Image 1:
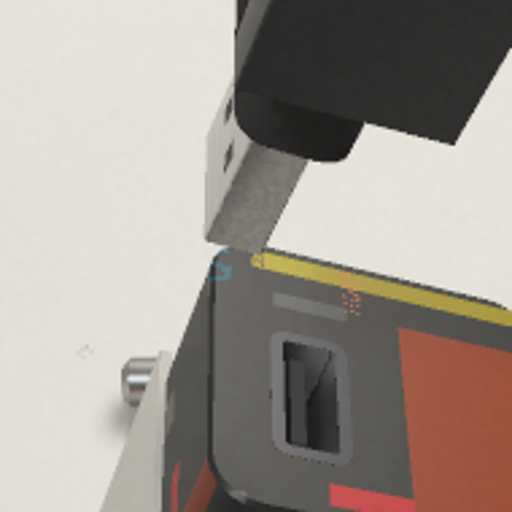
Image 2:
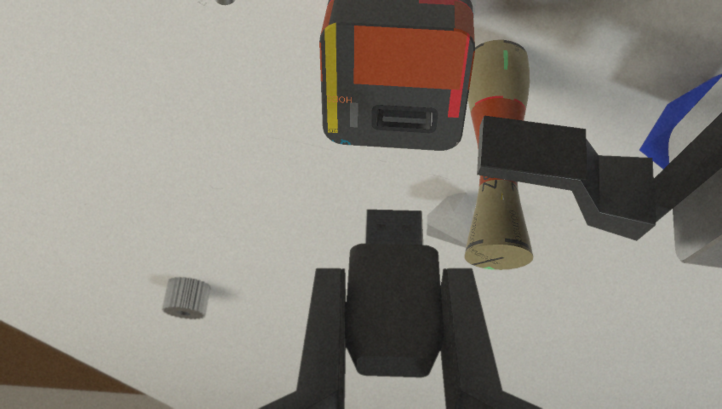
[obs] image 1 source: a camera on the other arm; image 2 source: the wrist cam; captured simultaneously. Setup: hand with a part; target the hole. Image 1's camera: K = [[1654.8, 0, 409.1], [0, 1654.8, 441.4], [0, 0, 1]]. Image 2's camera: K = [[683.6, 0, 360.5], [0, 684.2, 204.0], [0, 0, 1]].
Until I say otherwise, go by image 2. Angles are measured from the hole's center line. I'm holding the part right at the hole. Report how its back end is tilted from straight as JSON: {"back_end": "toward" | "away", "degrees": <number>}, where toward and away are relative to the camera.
{"back_end": "toward", "degrees": 3}
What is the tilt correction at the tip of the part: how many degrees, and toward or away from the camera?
3° toward the camera
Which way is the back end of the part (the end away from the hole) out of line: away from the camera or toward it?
Toward it
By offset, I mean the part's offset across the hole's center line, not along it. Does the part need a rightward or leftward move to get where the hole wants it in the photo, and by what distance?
Rightward, 1 mm
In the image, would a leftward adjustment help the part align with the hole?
No
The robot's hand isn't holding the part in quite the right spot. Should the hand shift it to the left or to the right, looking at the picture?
It should shift it to the right.
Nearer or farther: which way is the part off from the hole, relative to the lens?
Farther
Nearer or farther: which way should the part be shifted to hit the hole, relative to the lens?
Nearer
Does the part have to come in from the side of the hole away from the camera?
Yes
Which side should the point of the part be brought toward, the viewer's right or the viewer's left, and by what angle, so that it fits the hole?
The viewer's right, 3°
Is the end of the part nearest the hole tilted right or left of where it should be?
left
